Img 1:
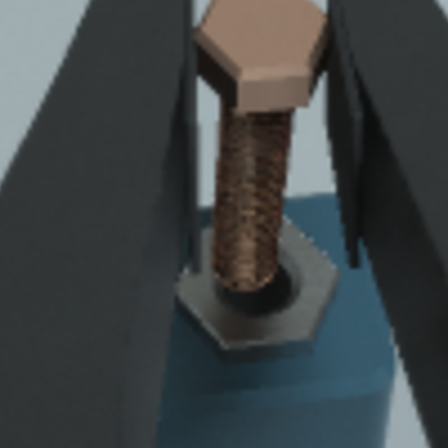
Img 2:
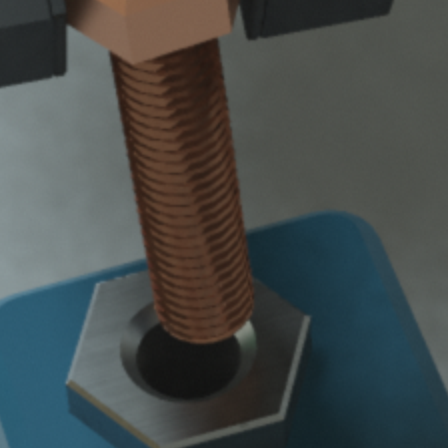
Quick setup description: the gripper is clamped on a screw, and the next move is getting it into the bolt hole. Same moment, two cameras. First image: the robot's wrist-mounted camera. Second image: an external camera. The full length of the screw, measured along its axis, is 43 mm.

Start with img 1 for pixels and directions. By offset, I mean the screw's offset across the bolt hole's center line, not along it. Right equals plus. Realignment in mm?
1.7 mm
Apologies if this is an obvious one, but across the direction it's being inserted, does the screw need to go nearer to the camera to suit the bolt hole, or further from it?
further
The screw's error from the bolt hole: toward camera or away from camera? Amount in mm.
Toward camera, 0.6 mm.
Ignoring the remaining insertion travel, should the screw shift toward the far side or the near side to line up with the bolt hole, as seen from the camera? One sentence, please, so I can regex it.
It should shift toward the far side.
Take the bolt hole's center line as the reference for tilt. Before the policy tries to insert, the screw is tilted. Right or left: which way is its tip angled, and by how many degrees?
Left, 3 degrees
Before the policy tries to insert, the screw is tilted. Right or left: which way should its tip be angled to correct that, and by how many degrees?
Right, 3 degrees
